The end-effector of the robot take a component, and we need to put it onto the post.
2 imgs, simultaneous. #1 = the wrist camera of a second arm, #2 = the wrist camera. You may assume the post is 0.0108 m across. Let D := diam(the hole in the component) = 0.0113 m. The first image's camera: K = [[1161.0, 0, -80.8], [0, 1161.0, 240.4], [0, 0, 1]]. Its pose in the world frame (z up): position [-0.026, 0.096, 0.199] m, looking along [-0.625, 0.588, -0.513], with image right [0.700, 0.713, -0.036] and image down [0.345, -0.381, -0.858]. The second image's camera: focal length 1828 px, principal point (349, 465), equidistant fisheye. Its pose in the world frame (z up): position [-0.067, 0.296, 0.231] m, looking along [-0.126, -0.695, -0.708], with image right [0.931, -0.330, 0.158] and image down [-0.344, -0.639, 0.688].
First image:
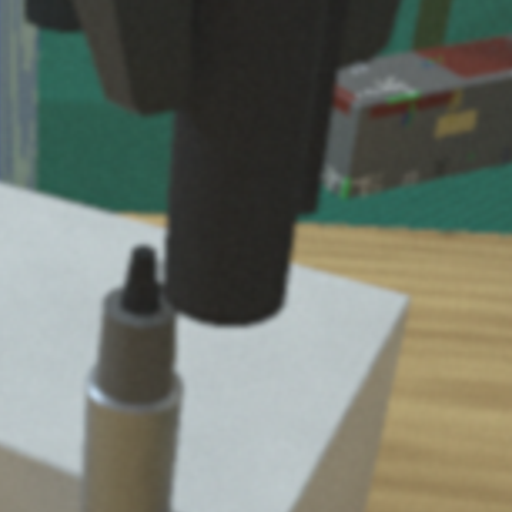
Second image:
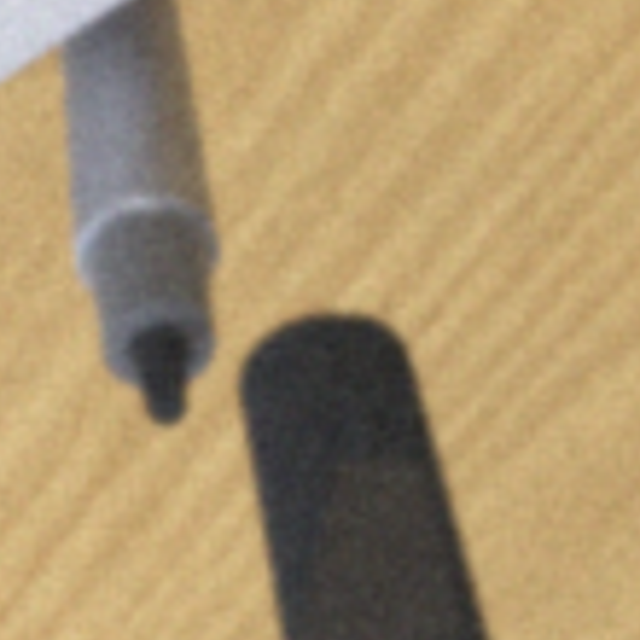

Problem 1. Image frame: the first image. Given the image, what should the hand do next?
Move the component 10 mm to the left and 9 mm away from the viewer. Then guide it straight on.
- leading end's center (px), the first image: (222, 294)
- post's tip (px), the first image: (144, 251)
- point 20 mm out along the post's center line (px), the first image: (155, 105)
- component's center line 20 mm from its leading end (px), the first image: (238, 141)
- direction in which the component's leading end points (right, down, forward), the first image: [0.05, 0.85, 0.52]
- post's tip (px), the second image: (167, 412)
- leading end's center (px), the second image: (325, 376)
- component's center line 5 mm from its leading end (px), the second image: (334, 418)
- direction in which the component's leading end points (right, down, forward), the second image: [-0.16, -0.70, 0.70]
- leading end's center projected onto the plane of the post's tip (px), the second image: (324, 374)
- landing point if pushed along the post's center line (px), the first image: (222, 296)
